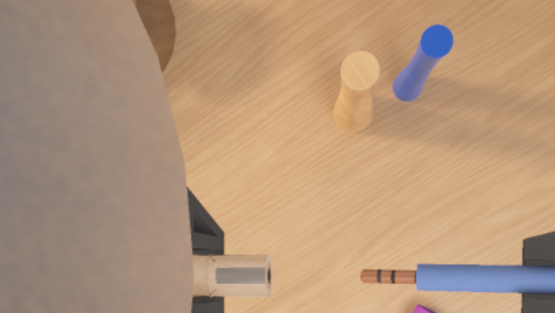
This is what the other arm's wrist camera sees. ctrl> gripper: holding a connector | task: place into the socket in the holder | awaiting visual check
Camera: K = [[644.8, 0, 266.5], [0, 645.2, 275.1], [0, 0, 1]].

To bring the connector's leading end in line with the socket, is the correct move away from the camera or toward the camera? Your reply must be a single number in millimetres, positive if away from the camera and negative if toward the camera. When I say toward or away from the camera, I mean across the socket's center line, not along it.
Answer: -0.1
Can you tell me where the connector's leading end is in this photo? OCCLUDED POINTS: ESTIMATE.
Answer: (361, 276)
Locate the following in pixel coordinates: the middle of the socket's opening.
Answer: (269, 275)
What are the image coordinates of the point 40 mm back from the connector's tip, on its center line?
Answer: (530, 279)
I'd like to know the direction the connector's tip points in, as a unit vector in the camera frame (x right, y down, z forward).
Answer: [-0.95, -0.02, 0.31]
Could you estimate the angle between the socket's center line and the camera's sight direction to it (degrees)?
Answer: 79.6°
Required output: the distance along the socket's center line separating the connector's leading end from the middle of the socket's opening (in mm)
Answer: 23.9 mm
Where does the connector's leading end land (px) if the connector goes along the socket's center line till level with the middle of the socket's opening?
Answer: (269, 276)
